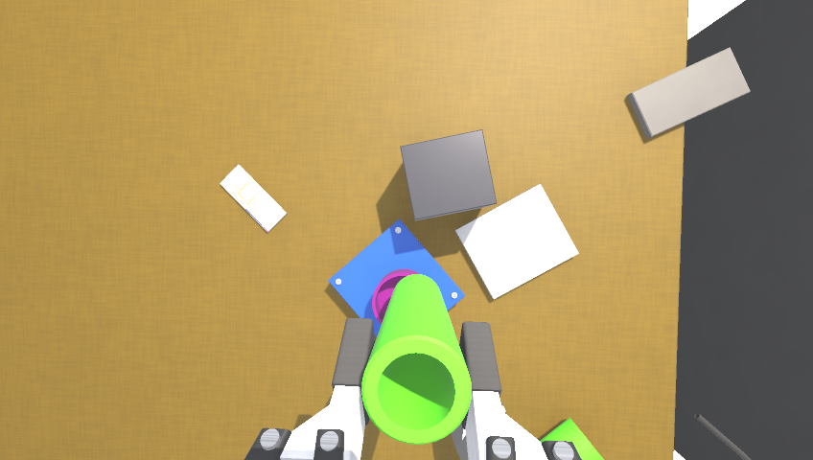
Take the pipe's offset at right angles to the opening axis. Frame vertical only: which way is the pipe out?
Toward the top
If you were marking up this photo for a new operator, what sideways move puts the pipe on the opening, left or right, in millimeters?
Left, 9.1 mm
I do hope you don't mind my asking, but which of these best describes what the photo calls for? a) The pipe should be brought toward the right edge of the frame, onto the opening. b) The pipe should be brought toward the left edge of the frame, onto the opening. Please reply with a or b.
b
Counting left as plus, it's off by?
-9.1 mm
